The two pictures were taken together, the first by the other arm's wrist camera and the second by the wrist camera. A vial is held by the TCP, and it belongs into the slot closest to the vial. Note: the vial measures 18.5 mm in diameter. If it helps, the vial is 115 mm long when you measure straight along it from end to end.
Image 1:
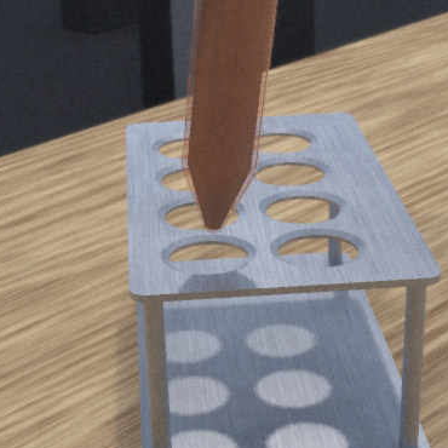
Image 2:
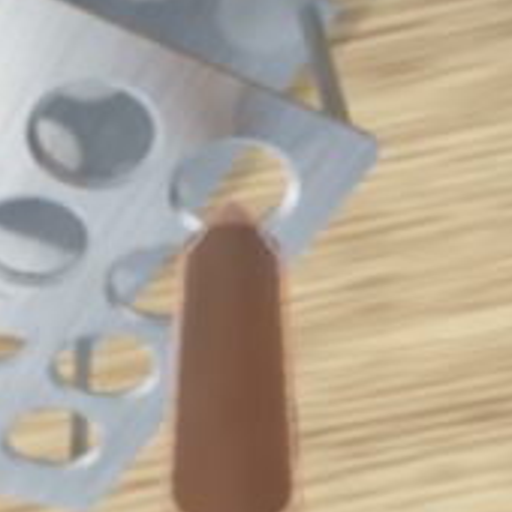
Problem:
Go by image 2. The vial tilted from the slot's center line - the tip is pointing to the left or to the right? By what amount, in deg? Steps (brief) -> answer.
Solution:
Tip at (231, 210)
50 mm back along its center line: (231, 412)
If it were straight, that would be at (259, 436)
The difference has a component of 24.3 px to the left
At about 7.05 px/mm, that's 24.3 / 7.05 = 3.4 mm
Its rear end leans asin(3.4 / 50) = 4° that way, so its tip points to the right
Answer: right, 4°
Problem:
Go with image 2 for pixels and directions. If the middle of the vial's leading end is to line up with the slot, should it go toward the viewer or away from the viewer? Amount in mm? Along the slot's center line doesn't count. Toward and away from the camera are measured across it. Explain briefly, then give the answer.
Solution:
Image 2: tip at (231, 210), slot at (234, 190)
Image 1: tip at (212, 229), slot at (208, 253)
Let g be the gap along the axis, d the offset away from image 2's camera, and s the offset to the right in image 2
s ≈ -0.9 mm
In image 2 it looks 3.6 mm out along the axis: 0.64 g + 0.77 d = 3.6
In image 1 it looks 6.1 mm out along the axis: 0.91 g + 0.32 d - 0.26 s = 6.1
Solving: g = 6.8 mm, d = -1.0 mm
Answer: away, 1.0 mm
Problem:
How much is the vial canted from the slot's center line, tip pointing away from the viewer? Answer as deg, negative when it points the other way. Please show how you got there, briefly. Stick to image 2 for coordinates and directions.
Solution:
Tip at (231, 210)
50 mm back along its center line: (231, 412)
If it were straight, that would be at (259, 436)
The difference has a component of 24.6 px toward the viewer
At about 4.31 px/mm, that's 24.6 / 4.31 = 5.7 mm
Its rear end leans asin(5.7 / 50) = 7° that way, so its tip points away from the viewer
Answer: 7
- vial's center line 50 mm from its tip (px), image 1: (232, 34)
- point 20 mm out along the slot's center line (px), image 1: (205, 179)
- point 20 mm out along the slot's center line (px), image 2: (243, 264)
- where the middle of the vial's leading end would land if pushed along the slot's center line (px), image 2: (228, 187)
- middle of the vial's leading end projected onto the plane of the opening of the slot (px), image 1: (213, 253)
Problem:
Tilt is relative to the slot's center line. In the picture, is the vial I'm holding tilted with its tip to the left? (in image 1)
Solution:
Yes
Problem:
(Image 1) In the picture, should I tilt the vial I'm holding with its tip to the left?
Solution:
No
